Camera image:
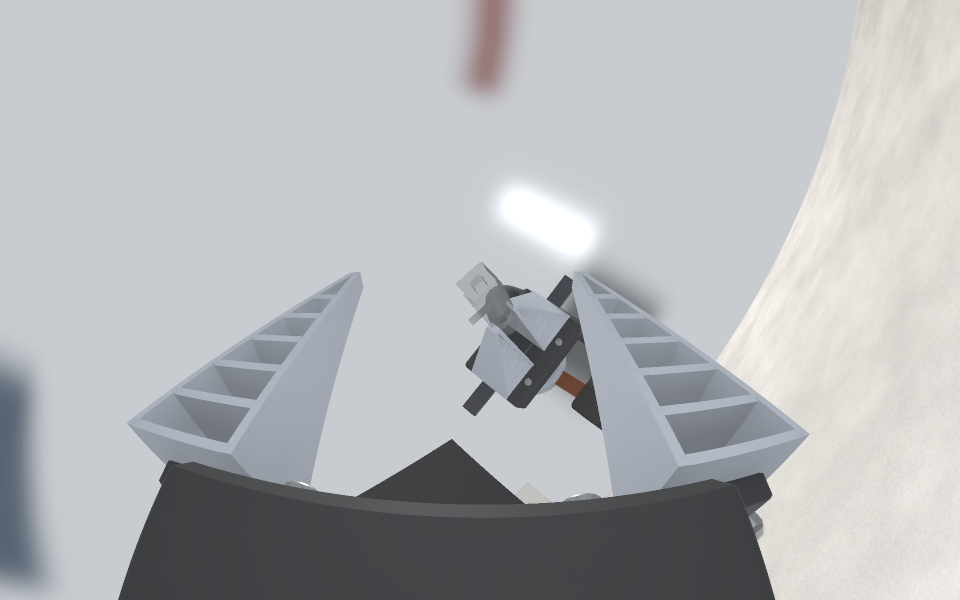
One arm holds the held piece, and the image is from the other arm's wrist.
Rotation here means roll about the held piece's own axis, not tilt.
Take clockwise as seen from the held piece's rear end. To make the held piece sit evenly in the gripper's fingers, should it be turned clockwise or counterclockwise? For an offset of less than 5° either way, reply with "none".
Clockwise
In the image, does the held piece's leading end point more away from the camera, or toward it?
Toward
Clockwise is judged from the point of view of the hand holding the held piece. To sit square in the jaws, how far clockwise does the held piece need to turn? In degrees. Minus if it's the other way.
10.3
